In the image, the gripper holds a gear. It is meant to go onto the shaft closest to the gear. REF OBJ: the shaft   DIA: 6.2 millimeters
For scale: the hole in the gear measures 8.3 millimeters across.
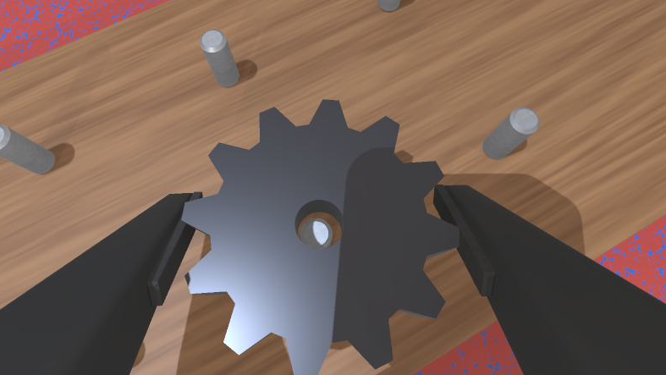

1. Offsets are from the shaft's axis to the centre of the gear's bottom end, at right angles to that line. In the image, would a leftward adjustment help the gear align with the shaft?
Yes
